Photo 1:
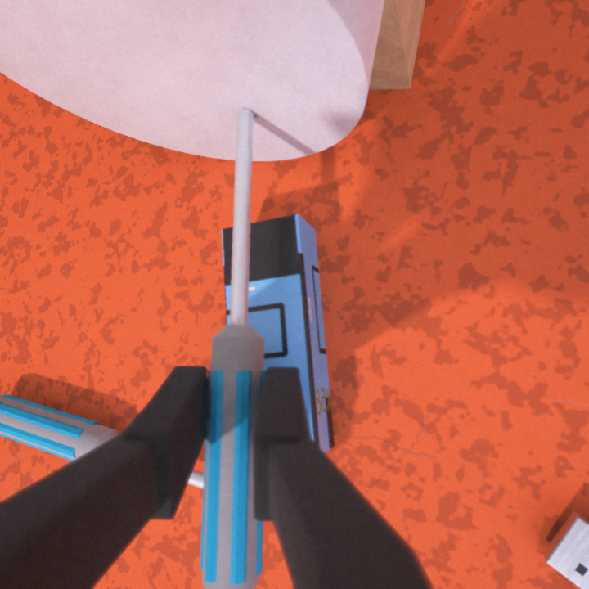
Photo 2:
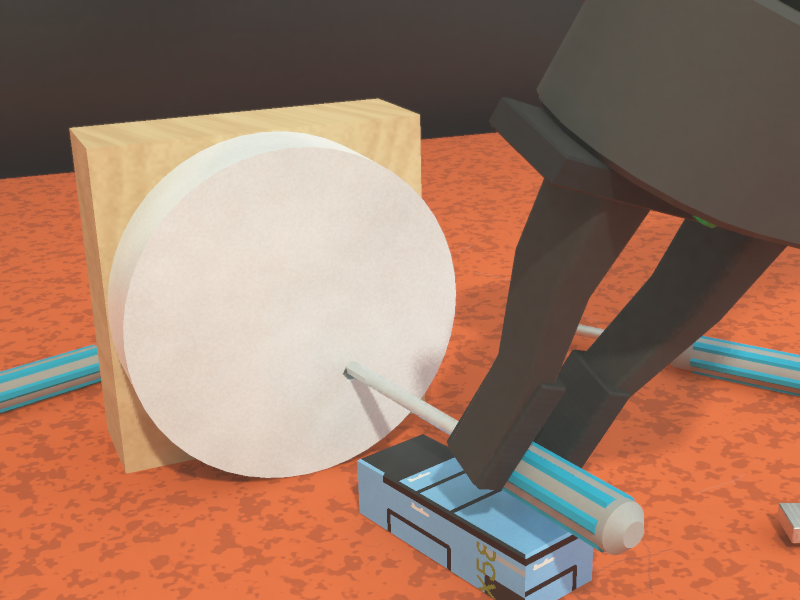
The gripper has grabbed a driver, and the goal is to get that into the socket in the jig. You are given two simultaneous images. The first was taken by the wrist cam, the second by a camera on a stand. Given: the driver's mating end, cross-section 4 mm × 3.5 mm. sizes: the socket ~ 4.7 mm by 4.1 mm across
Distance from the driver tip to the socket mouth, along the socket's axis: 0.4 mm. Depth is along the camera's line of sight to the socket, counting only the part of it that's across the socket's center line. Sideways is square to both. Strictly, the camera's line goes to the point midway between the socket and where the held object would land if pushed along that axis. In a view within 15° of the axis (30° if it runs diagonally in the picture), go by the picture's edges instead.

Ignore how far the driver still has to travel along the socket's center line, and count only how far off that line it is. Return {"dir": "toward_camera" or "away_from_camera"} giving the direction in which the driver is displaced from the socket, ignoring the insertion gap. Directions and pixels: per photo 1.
{"dir": "toward_camera"}
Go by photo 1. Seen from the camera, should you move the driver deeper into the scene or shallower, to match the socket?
Deeper
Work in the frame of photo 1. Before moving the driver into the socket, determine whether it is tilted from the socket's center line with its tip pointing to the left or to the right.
left
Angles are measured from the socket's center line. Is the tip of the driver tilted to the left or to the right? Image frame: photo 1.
The tip is tilted to the left.
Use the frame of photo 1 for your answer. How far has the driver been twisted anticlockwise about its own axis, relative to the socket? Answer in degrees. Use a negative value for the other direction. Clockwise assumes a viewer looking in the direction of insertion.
-19
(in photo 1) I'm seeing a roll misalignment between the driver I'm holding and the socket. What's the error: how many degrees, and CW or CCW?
19° CW
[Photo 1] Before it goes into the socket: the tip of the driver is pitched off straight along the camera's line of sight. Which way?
Away from the lens
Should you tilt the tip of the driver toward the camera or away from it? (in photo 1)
toward
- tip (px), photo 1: (245, 112)
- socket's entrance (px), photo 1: (248, 114)
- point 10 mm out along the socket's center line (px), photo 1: (240, 152)
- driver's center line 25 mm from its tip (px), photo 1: (242, 210)
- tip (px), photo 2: (351, 367)
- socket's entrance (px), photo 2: (351, 372)
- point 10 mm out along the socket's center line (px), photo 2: (364, 386)
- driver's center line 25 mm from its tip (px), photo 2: (401, 397)
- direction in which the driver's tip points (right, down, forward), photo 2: [-0.56, -0.27, 0.78]
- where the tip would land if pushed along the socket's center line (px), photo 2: (351, 366)
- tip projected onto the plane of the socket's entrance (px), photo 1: (245, 110)
